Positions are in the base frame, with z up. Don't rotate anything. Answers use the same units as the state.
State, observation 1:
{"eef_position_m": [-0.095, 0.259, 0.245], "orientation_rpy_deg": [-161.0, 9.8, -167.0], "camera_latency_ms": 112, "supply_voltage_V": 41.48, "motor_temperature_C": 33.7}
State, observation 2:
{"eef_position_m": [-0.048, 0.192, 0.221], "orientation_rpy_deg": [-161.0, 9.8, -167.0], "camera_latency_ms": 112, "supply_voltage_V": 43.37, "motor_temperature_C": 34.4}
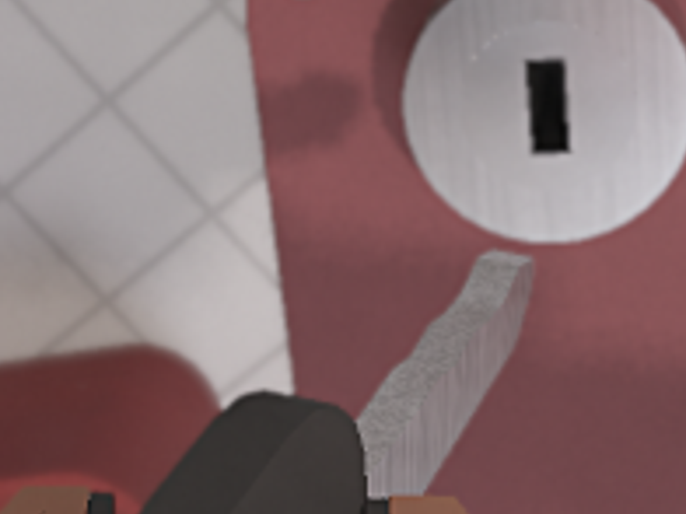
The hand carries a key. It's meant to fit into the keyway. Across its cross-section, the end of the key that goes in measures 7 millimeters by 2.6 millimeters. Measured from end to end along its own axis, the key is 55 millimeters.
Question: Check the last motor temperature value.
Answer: 34.4 C
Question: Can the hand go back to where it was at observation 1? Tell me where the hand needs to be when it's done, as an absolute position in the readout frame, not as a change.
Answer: [-0.095, 0.259, 0.245]
